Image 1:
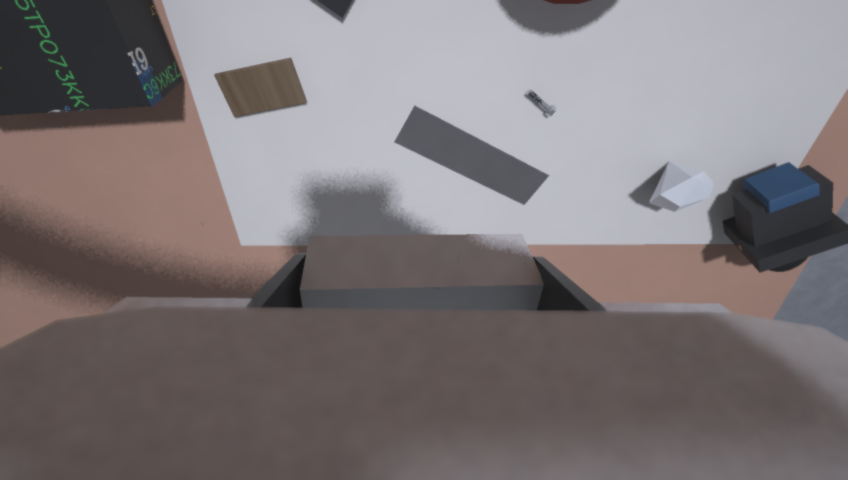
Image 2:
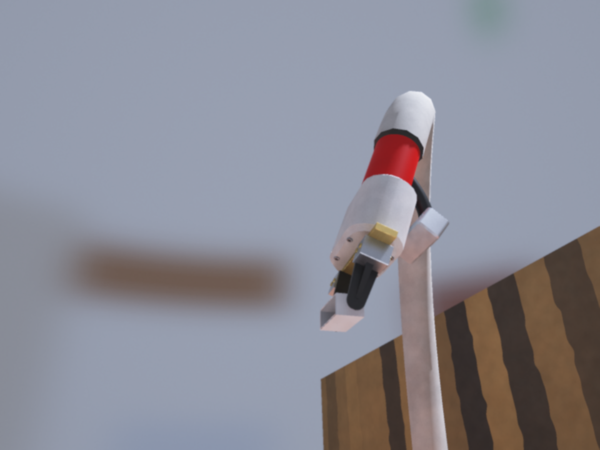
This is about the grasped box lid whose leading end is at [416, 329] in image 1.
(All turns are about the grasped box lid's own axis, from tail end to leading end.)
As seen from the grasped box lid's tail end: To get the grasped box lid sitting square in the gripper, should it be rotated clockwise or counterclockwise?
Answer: clockwise
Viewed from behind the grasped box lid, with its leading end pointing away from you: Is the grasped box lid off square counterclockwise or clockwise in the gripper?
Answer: counterclockwise
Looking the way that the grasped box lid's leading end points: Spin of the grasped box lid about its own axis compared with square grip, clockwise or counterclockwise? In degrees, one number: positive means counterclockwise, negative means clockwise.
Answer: 4
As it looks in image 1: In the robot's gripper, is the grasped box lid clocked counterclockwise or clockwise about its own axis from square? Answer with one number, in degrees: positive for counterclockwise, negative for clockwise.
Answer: 4
